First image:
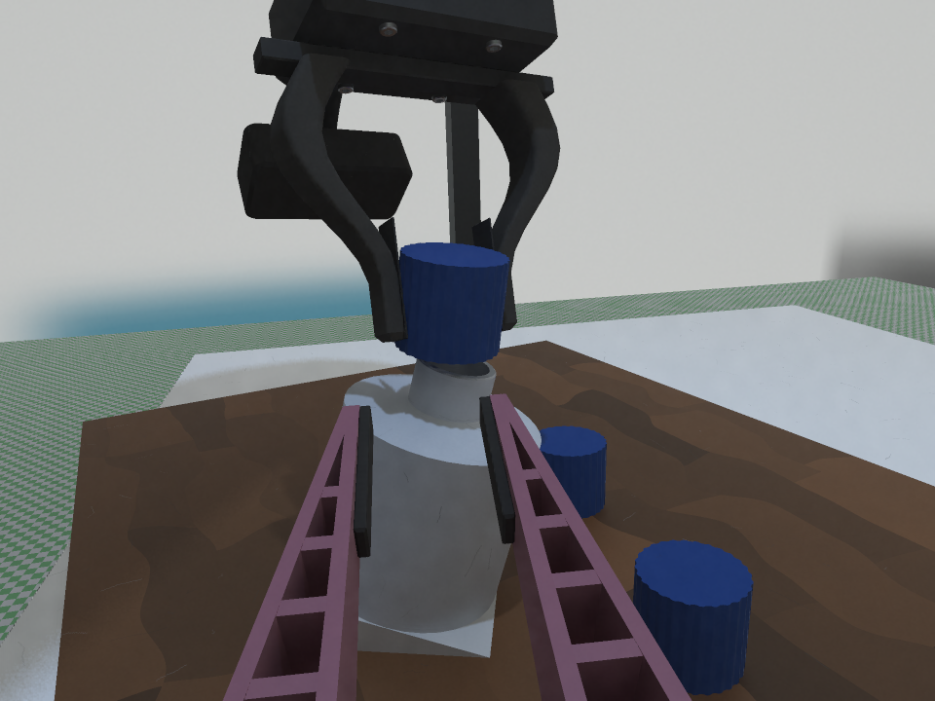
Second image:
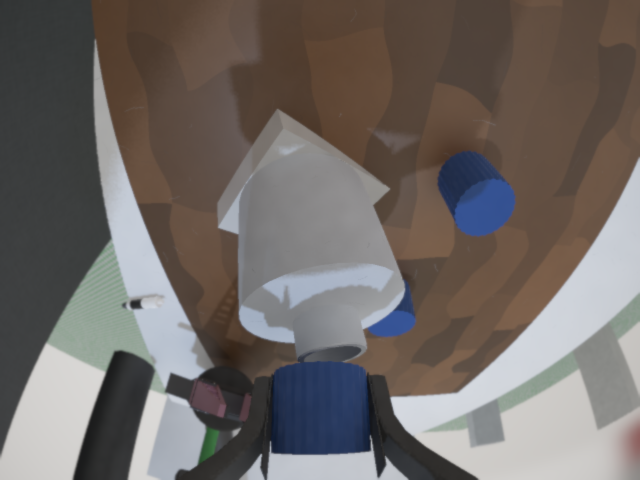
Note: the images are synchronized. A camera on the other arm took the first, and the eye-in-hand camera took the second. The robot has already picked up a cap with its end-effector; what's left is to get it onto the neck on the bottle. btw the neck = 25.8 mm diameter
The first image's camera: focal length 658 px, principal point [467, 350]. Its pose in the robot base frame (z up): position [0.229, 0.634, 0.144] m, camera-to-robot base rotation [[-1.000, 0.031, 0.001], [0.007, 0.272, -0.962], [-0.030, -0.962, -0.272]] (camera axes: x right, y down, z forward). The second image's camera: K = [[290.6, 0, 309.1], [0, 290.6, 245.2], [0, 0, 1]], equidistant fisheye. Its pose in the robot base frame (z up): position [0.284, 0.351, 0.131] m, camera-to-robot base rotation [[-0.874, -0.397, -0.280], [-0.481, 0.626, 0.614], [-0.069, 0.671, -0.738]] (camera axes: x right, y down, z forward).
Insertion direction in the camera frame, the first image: [-0.24, 0.93, 0.29]

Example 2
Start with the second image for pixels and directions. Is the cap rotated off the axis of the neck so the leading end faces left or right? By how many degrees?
8 degrees right
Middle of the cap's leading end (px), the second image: [319, 374]
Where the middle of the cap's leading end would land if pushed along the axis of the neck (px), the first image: [442, 362]
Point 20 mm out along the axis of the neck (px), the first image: [472, 303]
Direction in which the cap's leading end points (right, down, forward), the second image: [0.00, -0.76, 0.65]
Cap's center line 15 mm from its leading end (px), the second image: [320, 415]
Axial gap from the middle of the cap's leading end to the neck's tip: 5.9 mm
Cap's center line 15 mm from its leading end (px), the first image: [451, 298]

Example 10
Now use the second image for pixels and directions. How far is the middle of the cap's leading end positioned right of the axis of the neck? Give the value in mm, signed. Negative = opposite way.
-5.7

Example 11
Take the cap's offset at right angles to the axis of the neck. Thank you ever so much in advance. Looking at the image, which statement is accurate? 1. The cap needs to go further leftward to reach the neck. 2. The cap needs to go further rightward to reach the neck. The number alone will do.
2
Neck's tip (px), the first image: [457, 362]

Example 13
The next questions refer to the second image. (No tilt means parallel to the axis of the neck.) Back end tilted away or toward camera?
toward
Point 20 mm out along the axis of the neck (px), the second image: [343, 409]
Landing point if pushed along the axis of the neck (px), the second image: [317, 359]
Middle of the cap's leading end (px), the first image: [446, 345]
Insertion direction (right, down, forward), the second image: [-0.15, -0.77, 0.62]
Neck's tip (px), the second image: [332, 356]
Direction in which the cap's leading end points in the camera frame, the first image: [-0.10, 0.93, 0.34]
